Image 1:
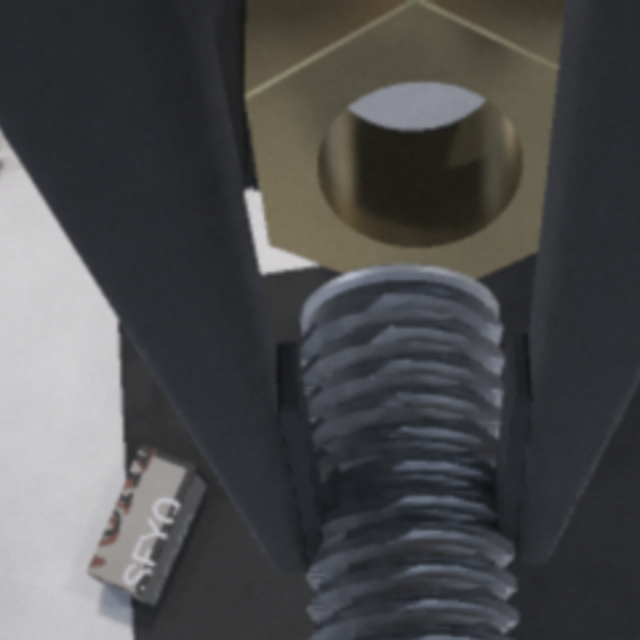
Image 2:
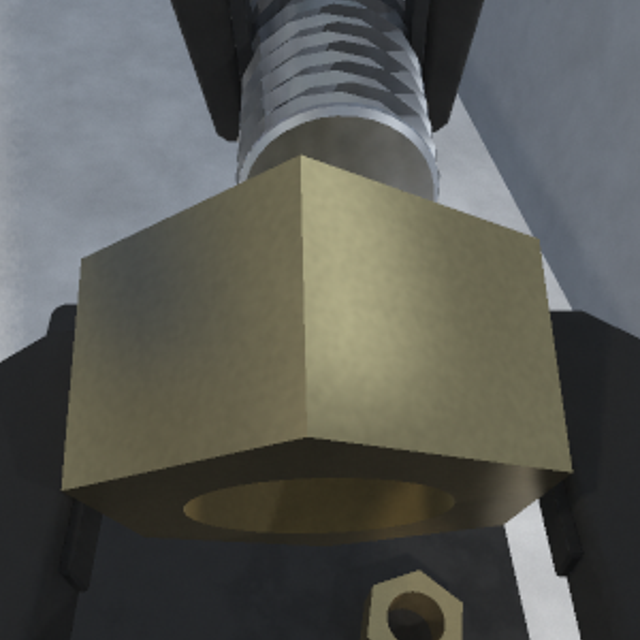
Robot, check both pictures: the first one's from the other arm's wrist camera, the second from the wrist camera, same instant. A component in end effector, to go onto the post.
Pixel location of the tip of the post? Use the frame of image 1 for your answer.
(399, 313)
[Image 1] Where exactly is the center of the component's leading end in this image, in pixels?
(420, 170)
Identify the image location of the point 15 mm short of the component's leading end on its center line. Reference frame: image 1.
(415, 79)
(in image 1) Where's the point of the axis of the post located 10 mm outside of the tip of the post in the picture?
(396, 234)
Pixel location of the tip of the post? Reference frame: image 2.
(338, 204)
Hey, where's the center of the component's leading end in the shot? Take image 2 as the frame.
(313, 310)
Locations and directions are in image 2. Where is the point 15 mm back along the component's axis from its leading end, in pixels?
(317, 454)
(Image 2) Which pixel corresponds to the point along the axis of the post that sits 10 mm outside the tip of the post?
(342, 267)
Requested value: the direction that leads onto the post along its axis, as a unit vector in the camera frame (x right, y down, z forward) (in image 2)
[-0.02, -0.86, 0.51]
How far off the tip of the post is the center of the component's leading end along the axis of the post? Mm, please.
17.1 mm
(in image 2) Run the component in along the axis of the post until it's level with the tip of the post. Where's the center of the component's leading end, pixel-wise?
(310, 195)
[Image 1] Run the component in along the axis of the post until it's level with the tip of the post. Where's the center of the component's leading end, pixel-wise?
(426, 305)
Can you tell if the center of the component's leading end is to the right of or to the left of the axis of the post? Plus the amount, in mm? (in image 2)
3.1 mm left
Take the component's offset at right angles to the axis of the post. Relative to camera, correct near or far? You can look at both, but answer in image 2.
Far
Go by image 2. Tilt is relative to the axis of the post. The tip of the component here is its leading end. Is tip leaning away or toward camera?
toward
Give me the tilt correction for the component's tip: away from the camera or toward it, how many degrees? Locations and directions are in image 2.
Away from the camera, 13.7°
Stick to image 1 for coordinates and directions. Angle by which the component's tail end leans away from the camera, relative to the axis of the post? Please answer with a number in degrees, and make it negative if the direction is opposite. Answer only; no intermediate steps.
+13.7
